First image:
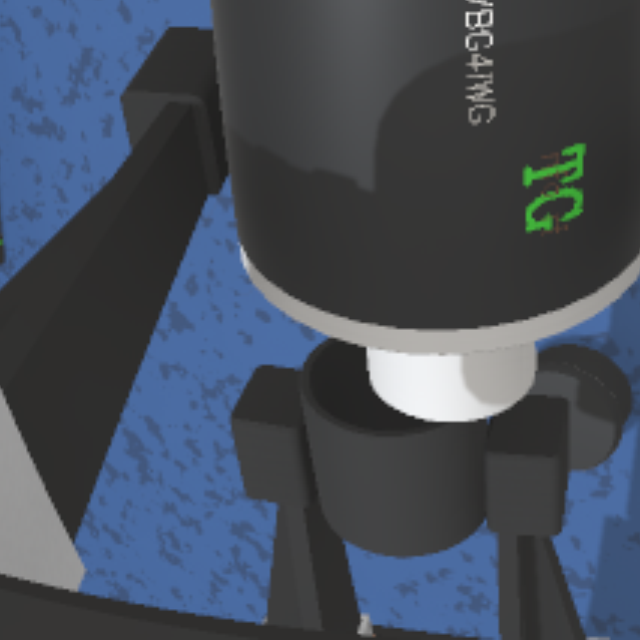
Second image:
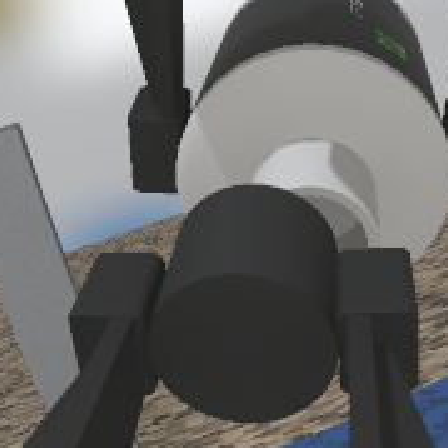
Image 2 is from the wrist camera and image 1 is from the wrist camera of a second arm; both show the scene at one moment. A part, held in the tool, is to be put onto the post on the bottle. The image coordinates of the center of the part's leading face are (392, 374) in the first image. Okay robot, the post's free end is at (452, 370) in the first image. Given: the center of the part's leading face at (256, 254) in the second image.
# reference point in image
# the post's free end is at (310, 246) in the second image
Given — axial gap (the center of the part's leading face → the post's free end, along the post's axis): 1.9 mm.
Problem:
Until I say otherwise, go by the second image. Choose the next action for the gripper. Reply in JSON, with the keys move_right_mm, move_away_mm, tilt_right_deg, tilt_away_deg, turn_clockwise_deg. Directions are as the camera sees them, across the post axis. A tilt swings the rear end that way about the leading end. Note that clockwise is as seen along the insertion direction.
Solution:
{"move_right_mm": 7.5, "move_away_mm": -1.2, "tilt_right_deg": 0, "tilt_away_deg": -2, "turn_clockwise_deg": 0}
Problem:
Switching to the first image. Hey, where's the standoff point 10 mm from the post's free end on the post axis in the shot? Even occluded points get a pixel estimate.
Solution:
(456, 428)
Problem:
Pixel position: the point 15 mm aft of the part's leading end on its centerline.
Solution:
(401, 455)
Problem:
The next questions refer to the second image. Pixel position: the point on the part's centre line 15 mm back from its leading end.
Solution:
(247, 315)
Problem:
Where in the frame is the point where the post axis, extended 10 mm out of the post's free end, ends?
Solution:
(308, 283)
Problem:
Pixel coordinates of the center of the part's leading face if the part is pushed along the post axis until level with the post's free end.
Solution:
(257, 248)
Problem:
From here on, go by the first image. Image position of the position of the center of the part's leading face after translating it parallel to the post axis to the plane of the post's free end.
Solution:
(391, 363)
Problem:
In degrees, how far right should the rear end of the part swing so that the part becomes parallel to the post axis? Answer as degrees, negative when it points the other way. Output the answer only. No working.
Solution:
0
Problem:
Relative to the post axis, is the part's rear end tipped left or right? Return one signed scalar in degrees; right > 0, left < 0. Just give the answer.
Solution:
0
